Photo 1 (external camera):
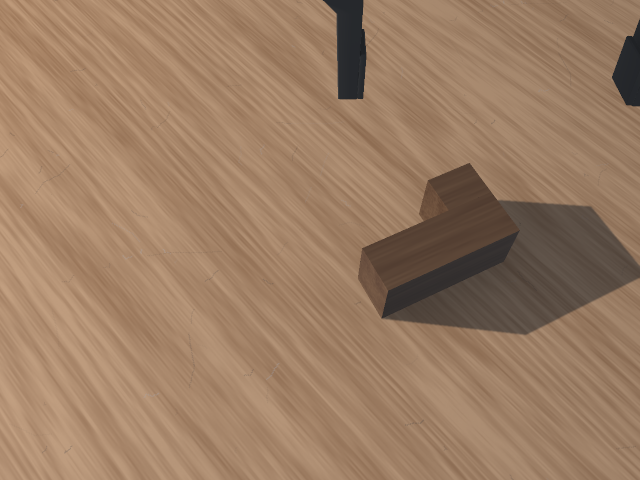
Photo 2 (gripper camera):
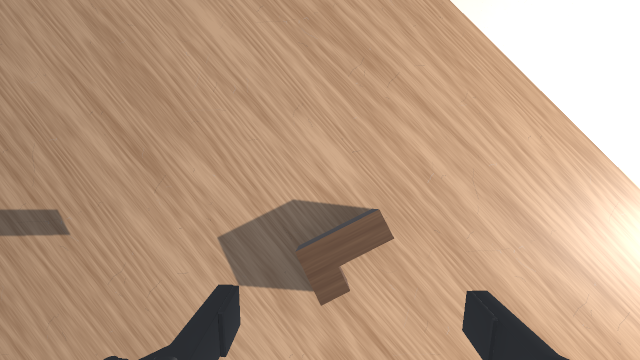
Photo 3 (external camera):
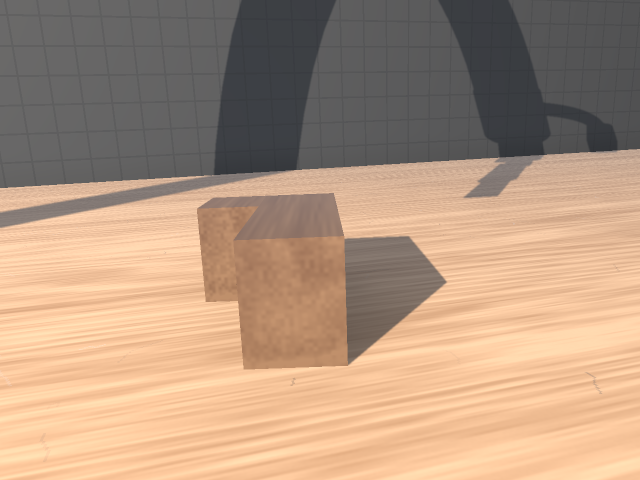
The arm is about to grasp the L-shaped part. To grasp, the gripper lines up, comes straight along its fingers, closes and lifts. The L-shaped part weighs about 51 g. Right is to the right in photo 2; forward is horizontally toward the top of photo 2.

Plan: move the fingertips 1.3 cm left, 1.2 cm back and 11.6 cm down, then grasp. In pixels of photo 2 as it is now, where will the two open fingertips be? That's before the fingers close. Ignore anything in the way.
[266, 269] and [381, 271]

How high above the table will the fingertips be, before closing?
1.2 cm

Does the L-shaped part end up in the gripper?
Yes.

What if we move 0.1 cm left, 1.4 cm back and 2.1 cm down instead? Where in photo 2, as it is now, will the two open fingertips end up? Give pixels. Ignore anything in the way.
[248, 317] and [441, 322]

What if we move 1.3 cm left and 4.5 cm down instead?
[241, 277] and [405, 281]
